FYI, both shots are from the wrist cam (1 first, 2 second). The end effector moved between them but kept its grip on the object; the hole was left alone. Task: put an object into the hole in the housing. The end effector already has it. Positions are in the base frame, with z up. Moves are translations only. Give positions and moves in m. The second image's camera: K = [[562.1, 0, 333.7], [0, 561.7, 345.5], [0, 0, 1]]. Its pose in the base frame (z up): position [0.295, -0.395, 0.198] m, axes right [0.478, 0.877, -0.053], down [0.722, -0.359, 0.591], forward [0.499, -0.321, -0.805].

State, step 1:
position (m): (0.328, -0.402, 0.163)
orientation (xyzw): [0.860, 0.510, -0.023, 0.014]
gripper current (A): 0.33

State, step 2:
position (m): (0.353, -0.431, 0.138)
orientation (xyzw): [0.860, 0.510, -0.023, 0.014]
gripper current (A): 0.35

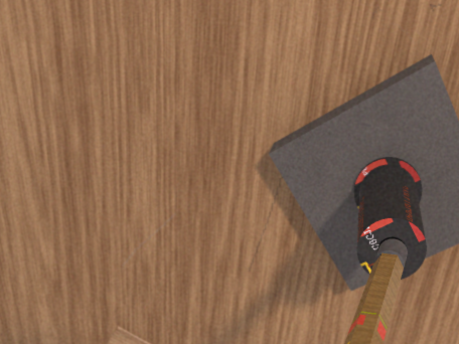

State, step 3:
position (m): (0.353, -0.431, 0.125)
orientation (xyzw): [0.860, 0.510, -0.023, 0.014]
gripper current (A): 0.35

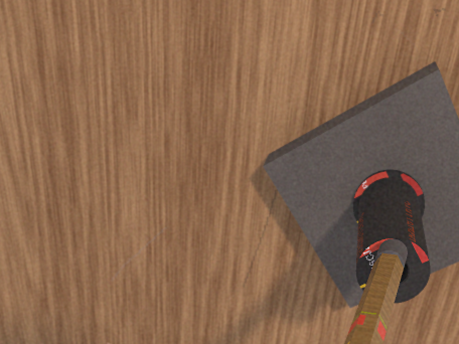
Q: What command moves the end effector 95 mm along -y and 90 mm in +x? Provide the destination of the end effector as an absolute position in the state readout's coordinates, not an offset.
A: (0.443, -0.526, 0.125)
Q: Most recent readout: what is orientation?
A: [0.860, 0.510, -0.023, 0.014]
